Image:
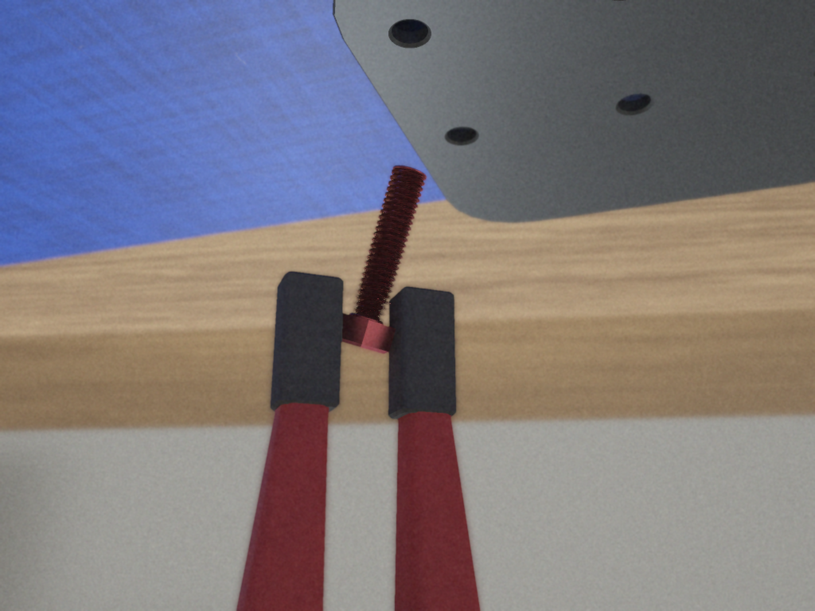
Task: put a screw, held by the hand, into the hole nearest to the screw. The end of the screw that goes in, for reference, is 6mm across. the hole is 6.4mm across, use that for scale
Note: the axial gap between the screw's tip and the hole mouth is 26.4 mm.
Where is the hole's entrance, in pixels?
(409, 34)

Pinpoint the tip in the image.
(410, 171)

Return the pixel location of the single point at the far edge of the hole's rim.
(409, 46)

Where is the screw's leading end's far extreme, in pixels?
(411, 176)

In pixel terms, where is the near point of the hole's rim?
(409, 21)

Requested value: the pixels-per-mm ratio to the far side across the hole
3.9

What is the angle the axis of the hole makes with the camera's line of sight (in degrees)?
51

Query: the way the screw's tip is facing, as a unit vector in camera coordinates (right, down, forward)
[0.28, -0.96, 0.07]

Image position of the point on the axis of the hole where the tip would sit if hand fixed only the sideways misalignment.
(409, 169)

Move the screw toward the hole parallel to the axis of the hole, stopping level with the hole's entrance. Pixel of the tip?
(410, 36)

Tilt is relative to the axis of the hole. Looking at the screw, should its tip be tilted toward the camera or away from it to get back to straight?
away

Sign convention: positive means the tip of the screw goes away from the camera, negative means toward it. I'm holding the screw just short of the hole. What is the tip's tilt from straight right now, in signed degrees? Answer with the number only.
-14

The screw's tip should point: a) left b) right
a

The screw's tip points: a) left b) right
b

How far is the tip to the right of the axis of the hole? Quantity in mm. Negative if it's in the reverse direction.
0.1
